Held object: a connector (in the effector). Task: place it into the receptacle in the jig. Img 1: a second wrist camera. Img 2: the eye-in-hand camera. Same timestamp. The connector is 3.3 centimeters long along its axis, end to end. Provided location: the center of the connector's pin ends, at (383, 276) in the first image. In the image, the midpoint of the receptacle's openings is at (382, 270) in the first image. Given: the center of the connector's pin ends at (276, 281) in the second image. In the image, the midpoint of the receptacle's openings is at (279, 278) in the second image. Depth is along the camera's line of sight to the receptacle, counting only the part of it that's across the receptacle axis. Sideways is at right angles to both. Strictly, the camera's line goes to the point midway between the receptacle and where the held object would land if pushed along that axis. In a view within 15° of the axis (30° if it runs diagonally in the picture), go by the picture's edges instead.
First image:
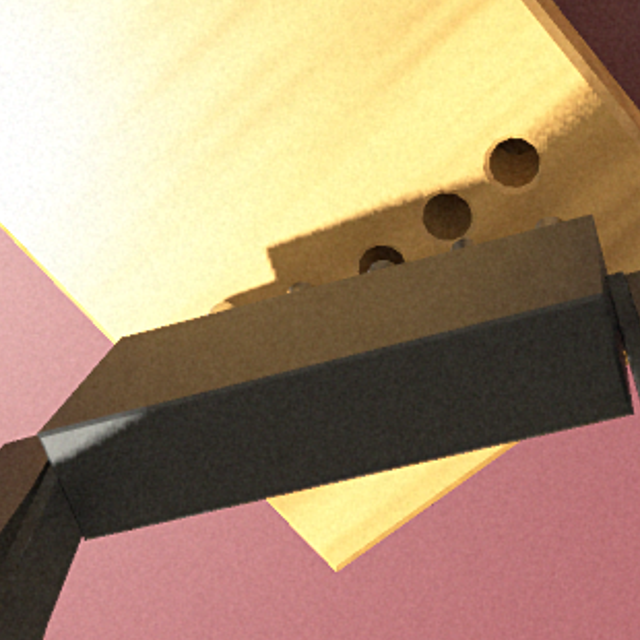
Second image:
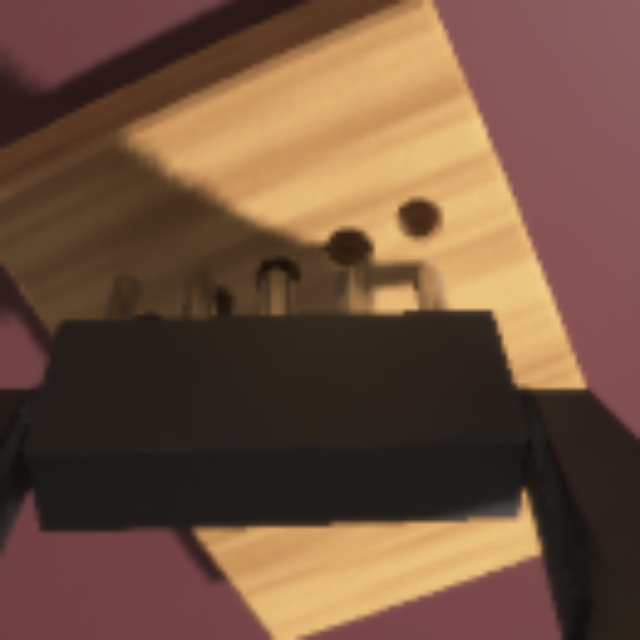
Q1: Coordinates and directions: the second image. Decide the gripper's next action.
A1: Roll the connector 24 deg counterclockwise, as seen from its rear end. Then push it straight in.
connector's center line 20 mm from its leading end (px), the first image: (353, 355)
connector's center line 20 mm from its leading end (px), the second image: (276, 393)
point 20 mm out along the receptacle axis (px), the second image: (280, 386)
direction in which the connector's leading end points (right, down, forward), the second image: [-0.05, -0.59, 0.80]
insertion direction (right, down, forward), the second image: [-0.06, -0.59, 0.81]
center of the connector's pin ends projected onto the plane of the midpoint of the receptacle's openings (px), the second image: (276, 276)
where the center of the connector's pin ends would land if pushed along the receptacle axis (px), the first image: (385, 272)
